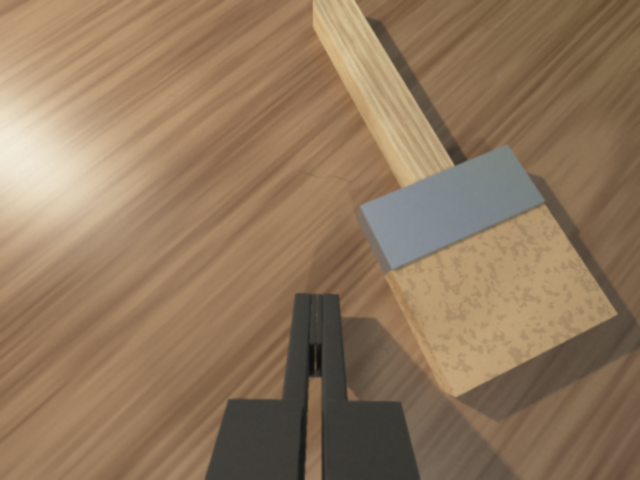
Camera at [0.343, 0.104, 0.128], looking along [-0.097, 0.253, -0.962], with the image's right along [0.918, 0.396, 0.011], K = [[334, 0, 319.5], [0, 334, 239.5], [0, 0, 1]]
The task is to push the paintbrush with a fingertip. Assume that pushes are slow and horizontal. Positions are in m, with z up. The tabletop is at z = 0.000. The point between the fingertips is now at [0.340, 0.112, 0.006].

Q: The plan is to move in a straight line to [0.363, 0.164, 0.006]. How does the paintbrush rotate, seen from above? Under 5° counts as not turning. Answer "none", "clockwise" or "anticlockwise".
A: none
